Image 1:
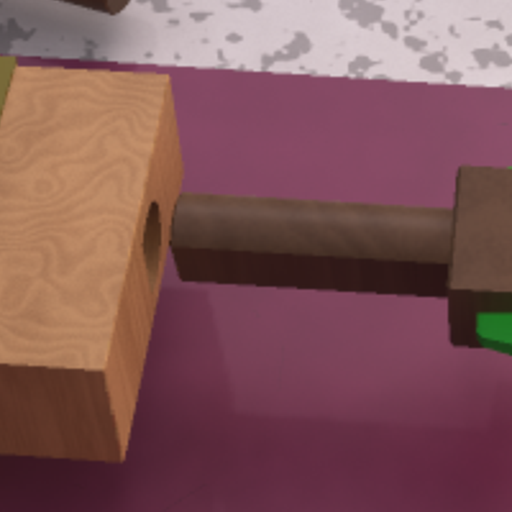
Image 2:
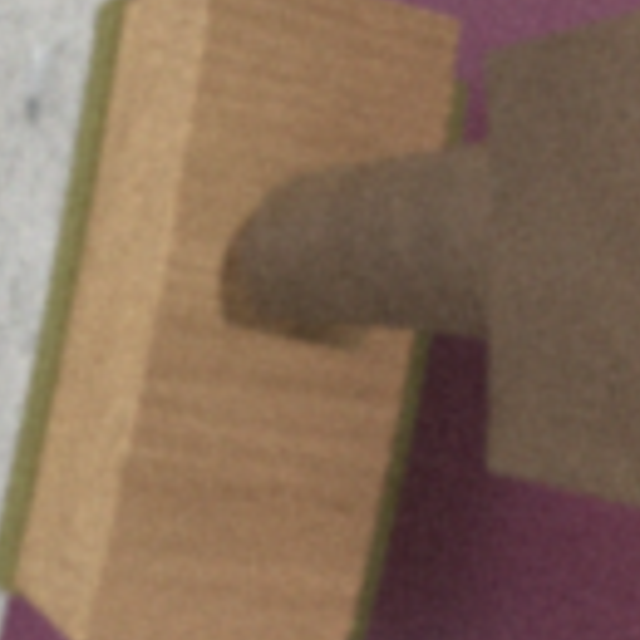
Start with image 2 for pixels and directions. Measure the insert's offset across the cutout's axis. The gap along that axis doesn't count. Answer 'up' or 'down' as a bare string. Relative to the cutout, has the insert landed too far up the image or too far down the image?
up
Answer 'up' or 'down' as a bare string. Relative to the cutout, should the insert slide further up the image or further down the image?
down
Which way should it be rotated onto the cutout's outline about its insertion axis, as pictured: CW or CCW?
CW
